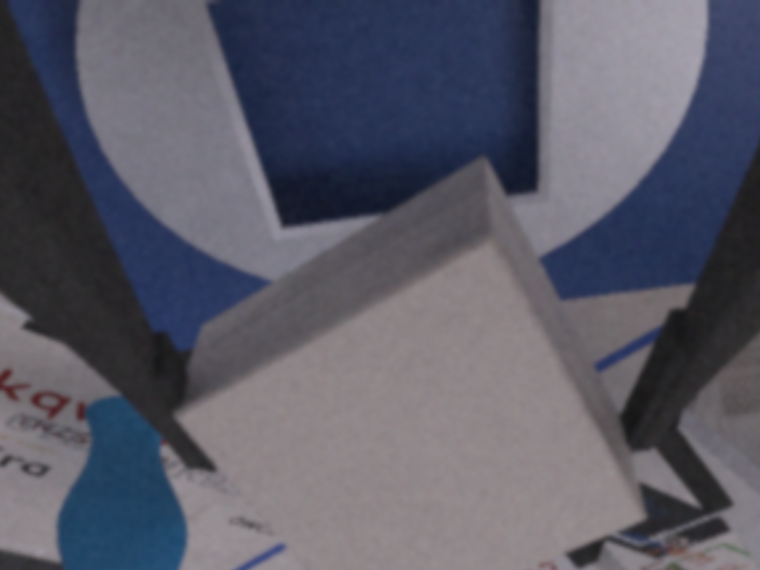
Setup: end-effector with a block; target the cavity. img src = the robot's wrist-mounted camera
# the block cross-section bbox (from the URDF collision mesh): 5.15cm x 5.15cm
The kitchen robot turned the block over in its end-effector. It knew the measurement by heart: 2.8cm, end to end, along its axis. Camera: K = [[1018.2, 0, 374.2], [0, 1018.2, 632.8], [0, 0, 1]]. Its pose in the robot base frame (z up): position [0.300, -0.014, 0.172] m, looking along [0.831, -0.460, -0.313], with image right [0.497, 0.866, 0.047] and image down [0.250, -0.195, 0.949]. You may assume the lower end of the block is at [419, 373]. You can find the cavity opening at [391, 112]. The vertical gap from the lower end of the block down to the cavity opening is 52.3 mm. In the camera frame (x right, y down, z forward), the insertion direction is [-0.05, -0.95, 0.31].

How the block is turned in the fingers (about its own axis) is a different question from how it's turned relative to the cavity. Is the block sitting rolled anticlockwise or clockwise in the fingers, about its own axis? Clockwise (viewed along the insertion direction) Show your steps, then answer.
Across its leading end, its midline runs from [296, 437] to [556, 301]
Square in the fingers, that would run from [270, 376] to [570, 370]
So it's rolled about 29° anticlockwise
Final answer: Anticlockwise

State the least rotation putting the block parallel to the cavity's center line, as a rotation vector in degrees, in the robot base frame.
[9, 26, 0]

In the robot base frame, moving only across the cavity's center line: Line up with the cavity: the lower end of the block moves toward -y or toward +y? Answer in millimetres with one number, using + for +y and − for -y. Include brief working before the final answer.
Move to the right ≈ -1.7 mm, along [0.43, 0.90, 0.00]
Move away from the viewer ≈ -3.3 mm, along [0.90, -0.43, 0.00]
y: -1.7 × 0.9 + -3.3 × -0.43 = -0.1 mm
Final answer: -0.1

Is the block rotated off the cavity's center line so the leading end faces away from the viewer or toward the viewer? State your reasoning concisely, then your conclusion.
If it were straight, the block would be seen about 58° from end-on
It's seen about 30° from end-on
Its tail end leans 58 - 30 = 28° toward the viewer, so its leading end points away from the viewer
Final answer: Away

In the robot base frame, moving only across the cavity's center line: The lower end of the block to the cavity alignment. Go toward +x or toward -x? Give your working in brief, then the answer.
Move to the right ≈ -1.7 mm, along [0.43, 0.90, 0.00]
Move away from the viewer ≈ -3.3 mm, along [0.90, -0.43, 0.00]
x: -1.7 × 0.43 + -3.3 × 0.9 = -3.7 mm
Final answer: -x

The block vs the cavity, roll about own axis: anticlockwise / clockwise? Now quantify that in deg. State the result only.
Anticlockwise, 23°

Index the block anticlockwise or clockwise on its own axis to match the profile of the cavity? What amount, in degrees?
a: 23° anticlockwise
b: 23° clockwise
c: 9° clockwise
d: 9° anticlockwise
b

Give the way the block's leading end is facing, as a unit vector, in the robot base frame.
[0.44, -0.15, -0.88]

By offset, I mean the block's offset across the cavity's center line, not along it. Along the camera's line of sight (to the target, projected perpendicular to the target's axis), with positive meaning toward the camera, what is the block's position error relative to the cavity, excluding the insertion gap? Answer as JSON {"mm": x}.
{"mm": -3.3}

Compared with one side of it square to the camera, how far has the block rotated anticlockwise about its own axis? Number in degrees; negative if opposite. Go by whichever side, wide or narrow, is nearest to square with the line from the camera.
31

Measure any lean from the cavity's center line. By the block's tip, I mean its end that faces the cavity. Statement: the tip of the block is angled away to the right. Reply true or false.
true

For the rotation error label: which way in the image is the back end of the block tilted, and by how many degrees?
Left, 3°

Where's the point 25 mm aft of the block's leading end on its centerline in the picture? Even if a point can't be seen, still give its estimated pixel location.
[416, 459]

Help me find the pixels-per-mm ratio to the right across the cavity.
5.5

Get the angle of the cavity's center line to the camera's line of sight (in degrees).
45°

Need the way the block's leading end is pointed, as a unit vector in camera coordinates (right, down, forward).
[0.04, -0.70, 0.71]

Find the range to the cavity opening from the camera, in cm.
20.7 cm

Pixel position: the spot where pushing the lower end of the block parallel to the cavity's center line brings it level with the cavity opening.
[401, 126]

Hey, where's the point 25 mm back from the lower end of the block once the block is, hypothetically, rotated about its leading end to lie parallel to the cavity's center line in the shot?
[428, 509]

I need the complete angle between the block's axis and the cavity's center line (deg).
28°
